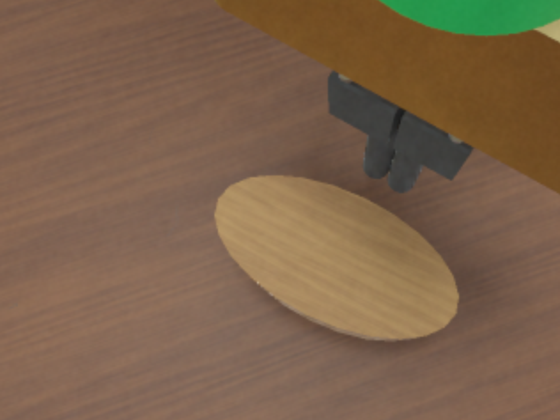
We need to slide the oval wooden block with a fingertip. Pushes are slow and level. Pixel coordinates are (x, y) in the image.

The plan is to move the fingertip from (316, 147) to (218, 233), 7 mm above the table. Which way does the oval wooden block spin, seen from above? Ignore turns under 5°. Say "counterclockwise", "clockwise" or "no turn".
counterclockwise
